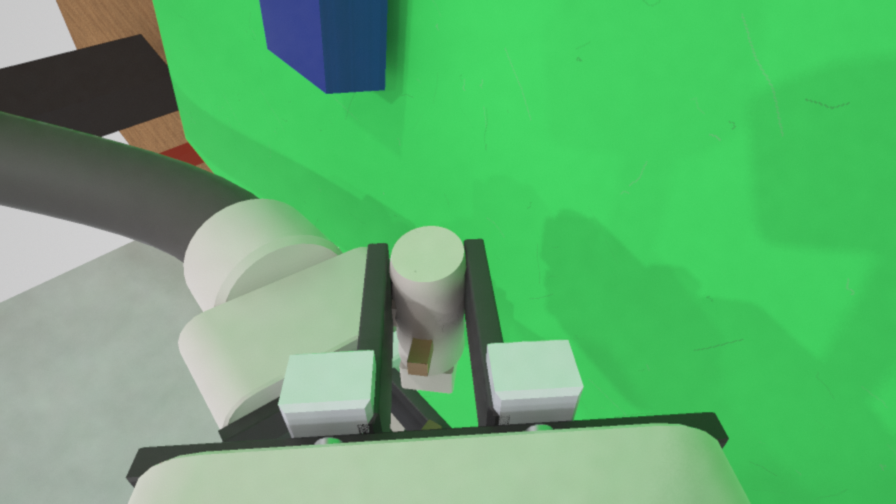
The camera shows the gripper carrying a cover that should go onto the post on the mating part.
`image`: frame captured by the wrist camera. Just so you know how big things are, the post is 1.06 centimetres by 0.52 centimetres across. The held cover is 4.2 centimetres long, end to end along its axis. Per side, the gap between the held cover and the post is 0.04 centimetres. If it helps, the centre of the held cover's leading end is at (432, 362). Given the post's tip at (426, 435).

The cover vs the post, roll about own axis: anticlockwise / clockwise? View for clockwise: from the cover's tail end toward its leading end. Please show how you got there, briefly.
Across its leading end, its midline runs from (408, 359) to (457, 365)
Matched to the post, that would run from (412, 351) to (453, 373)
So it's rolled about 24° anticlockwise
Answer: Anticlockwise
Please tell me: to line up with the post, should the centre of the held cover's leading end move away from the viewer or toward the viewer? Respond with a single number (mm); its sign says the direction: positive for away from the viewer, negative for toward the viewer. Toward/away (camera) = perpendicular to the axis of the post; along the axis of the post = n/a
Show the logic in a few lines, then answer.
Leading end at (432, 362), post at (426, 435)
Gap along the axis ≈ 28.7 mm
Pushed straight on, it lands at (431, 420)
Its miss has a component of 14.5 px away from the viewer
Scale that way ≈ 2.72 px/mm
Offset = 14.5 / 2.72 = 5.3 mm
Answer: -5.3
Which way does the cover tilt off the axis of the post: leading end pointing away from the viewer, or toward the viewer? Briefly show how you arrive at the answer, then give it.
Leading end at (432, 362)
30 mm back along its center line: (429, 289)
If it were straight, that would be at (433, 284)
The difference has a component of 4.2 px toward the viewer
At about 2.54 px/mm, that's 4.2 / 2.54 = 1.7 mm
Its tail end leans asin(1.7 / 30) = 3° that way, so its leading end points away from the viewer
Answer: Away
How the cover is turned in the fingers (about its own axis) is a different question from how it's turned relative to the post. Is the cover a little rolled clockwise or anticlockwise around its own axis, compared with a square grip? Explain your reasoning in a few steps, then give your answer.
Across its leading end, its midline runs from (408, 359) to (457, 365)
Square in the fingers, that would run from (407, 363) to (457, 361)
So it's rolled about 12° clockwise
Answer: Clockwise
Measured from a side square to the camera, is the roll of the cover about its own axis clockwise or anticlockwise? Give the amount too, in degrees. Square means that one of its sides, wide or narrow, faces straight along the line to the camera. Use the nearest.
11° clockwise
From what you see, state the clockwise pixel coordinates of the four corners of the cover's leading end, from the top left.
(414, 334), (461, 338), (452, 394), (401, 388)
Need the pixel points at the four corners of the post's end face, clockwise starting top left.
(429, 419), (442, 426), (424, 451), (410, 443)
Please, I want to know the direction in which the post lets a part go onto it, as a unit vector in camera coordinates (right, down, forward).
[-0.03, 0.80, 0.59]
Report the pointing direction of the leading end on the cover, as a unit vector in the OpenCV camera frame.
[0.01, 0.77, 0.64]
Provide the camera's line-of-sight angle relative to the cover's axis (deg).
38
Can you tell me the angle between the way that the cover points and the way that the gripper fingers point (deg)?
90
